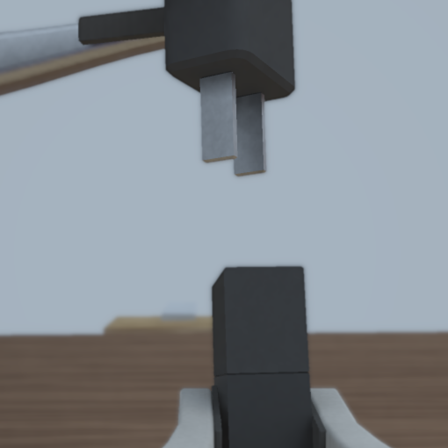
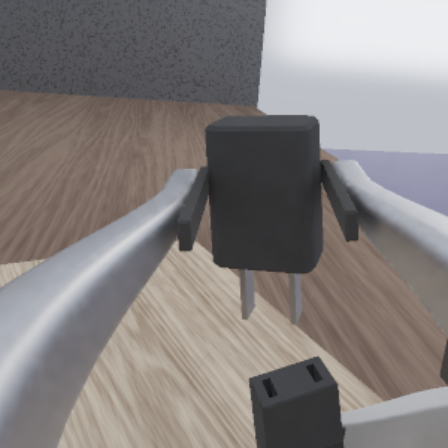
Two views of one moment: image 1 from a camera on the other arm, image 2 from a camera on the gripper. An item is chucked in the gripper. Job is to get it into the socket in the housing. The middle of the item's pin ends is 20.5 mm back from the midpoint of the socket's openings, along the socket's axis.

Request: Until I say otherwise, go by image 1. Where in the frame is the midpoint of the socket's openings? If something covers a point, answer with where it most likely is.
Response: (254, 275)
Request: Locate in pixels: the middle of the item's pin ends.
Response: (235, 168)
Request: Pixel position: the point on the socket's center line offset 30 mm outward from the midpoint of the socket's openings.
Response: (247, 110)
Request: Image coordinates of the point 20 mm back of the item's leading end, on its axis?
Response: (232, 63)
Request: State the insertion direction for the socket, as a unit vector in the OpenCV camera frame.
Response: [0.02, 0.98, -0.18]
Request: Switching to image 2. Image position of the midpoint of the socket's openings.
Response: (292, 380)
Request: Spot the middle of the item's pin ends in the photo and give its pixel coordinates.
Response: (272, 316)
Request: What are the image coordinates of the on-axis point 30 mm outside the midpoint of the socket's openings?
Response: (281, 274)
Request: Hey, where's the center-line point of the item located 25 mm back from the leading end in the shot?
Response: (267, 222)
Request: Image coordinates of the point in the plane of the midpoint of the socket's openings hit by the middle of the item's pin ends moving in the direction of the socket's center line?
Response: (280, 389)
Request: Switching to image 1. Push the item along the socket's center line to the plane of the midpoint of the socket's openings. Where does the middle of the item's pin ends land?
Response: (239, 279)
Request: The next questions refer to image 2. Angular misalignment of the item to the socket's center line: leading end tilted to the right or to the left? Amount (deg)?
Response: 3° left
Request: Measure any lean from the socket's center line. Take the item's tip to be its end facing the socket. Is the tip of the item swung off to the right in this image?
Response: No.
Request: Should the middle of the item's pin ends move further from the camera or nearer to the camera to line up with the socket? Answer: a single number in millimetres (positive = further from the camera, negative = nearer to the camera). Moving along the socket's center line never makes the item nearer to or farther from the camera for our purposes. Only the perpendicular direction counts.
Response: 3.0
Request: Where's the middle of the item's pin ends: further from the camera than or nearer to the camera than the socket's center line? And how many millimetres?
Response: 3.0 mm nearer
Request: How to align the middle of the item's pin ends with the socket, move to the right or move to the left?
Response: Right
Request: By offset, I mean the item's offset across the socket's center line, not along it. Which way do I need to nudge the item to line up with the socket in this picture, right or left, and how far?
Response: Right, 3.4 mm
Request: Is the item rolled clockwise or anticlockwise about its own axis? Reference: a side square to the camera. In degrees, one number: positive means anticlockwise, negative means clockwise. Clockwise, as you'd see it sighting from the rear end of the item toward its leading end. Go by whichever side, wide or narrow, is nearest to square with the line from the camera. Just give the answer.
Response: -17
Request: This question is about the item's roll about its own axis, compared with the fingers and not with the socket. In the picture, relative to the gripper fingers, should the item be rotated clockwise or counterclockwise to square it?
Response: It should be rotated counterclockwise.
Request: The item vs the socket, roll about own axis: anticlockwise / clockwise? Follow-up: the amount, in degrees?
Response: 34° clockwise
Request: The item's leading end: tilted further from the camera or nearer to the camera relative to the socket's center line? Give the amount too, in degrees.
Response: 1° nearer
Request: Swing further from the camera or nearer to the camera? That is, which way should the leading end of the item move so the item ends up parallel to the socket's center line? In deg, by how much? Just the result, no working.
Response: 1° further
